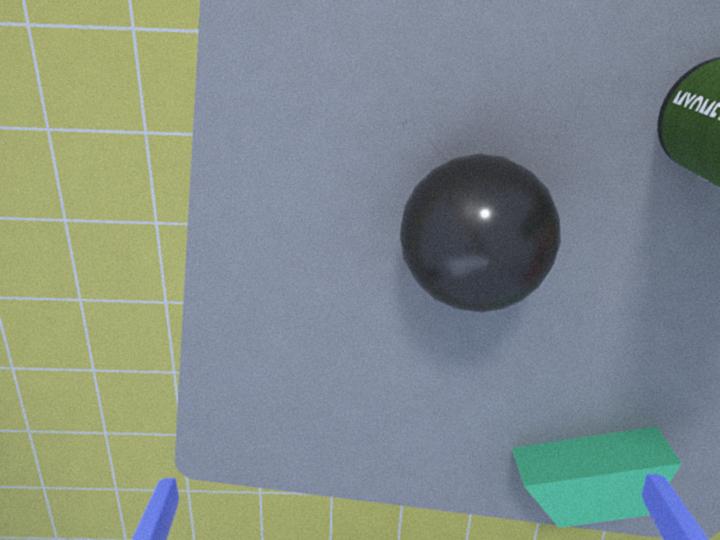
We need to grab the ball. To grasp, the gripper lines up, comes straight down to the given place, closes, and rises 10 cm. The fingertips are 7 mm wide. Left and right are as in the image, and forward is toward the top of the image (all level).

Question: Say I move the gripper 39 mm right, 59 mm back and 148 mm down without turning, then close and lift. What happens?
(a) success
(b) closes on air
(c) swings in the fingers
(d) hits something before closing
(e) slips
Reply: b
